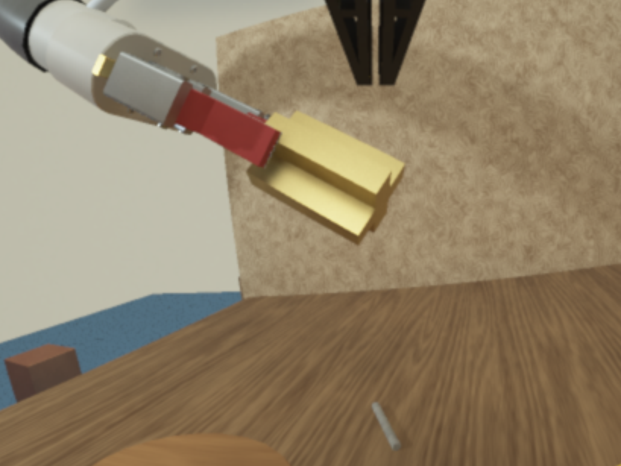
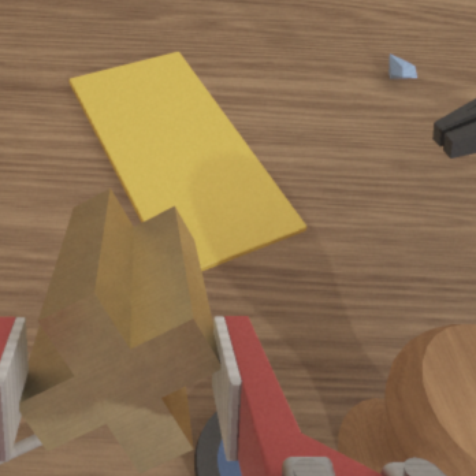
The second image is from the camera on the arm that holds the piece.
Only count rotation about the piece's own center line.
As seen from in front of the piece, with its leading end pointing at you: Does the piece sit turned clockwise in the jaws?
yes
